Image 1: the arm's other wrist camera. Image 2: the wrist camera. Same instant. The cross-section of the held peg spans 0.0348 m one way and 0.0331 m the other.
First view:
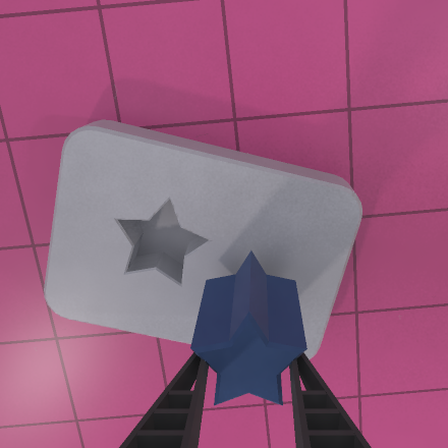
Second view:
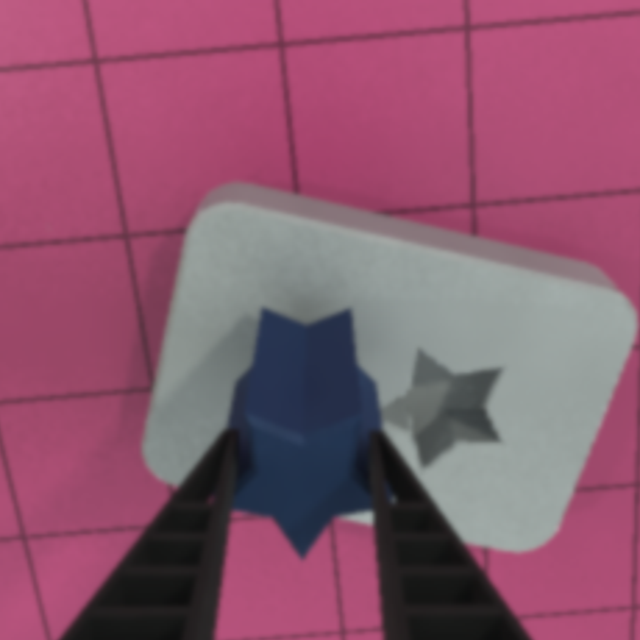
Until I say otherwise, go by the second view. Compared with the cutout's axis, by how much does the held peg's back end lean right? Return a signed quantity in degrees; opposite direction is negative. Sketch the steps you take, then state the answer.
Leading end at (306, 359)
30 mm back along its center line: (304, 431)
If it were straight, that would be at (304, 431)
The difference has a component of 0.0 px right
At about 4.8 px/mm, that's 0.0 / 4.8 = 0.0 mm
Its back end leans asin(0.0 / 30) = 0° that way
Answer: 0
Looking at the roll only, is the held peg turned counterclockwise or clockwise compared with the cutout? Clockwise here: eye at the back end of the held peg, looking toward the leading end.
Counterclockwise
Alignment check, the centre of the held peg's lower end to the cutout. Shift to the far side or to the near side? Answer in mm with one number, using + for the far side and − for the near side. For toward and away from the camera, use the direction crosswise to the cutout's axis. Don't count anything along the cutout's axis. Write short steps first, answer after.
The second view: leading end at (306, 359), cutout at (443, 411)
The first view: leading end at (250, 291), cutout at (160, 244)
Let g be the gap along the axis, d the offset away from the second view's camera, and s the offset to the right in the second view
s ≈ -32.4 mm
In the second view it looks -19.7 mm out along the axis: 0.56 g + 0.82 d + 0.12 s = -19.7
In the first view it looks 1.5 mm out along the axis: 0.42 g - 0.73 d + 0.54 s = 1.5
Solving: g = 5.4 mm, d = -22.9 mm
Answer: 22.9
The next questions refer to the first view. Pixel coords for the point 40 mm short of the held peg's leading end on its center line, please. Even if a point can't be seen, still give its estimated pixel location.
(249, 352)
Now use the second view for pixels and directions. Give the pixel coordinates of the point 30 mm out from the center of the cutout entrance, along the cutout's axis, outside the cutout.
(464, 486)
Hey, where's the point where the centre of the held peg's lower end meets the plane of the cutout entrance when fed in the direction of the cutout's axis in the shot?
(306, 349)
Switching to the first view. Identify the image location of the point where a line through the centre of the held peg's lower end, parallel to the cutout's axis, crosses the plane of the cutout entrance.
(251, 285)
